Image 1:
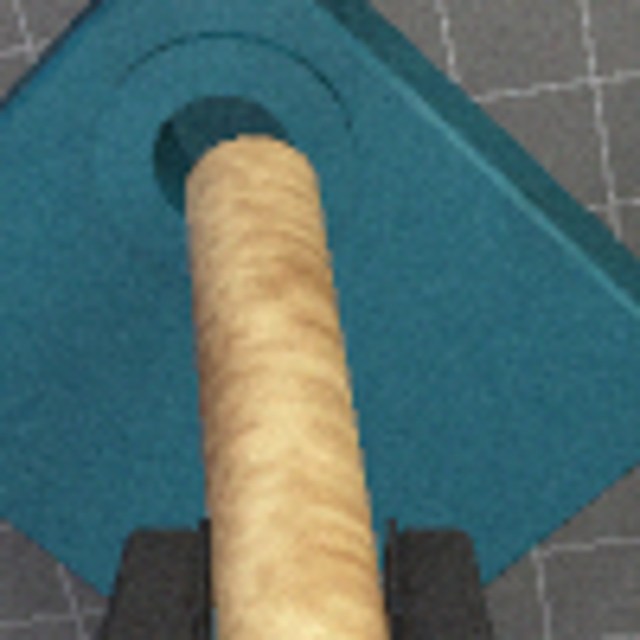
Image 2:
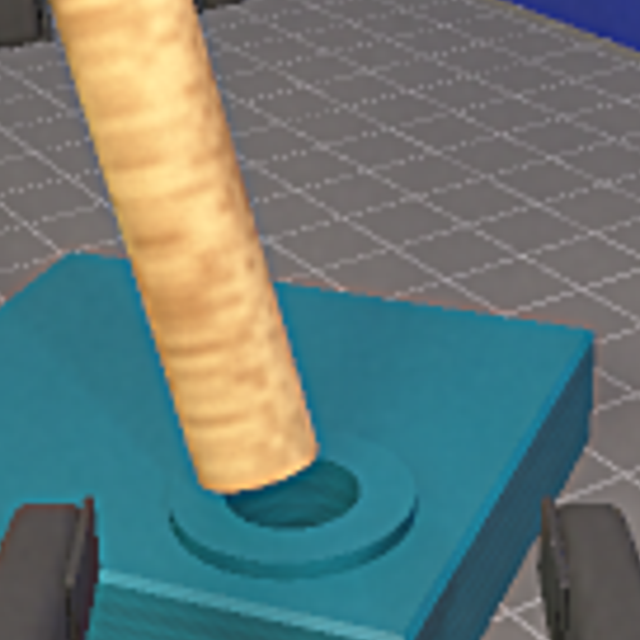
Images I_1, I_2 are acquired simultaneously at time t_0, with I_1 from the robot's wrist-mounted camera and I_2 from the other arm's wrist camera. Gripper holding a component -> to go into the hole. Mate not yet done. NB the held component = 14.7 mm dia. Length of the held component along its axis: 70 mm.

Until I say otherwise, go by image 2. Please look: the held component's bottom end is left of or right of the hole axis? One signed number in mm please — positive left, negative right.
3.9
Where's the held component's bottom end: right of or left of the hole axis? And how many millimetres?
Left, 3.9 mm
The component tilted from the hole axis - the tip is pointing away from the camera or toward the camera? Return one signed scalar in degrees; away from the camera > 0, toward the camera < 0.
-11
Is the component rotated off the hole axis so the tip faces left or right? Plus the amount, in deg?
Right, 12°
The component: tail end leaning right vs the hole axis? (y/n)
No
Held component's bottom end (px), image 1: [251, 191]
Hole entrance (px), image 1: [223, 162]
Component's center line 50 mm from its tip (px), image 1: [288, 519]
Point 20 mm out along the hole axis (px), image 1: [204, 234]
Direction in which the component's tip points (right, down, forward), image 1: [-0.09, -0.72, 0.69]
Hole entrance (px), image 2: [292, 491]
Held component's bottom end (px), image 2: [258, 463]
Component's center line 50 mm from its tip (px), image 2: [134, 44]
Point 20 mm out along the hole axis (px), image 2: [284, 342]
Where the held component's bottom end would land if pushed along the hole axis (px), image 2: [259, 489]
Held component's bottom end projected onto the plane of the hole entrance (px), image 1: [254, 179]
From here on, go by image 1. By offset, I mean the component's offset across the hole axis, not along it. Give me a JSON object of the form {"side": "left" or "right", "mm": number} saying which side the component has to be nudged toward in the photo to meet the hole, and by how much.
{"side": "left", "mm": 3.8}
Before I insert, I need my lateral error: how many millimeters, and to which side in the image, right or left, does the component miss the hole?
3.8 mm, right
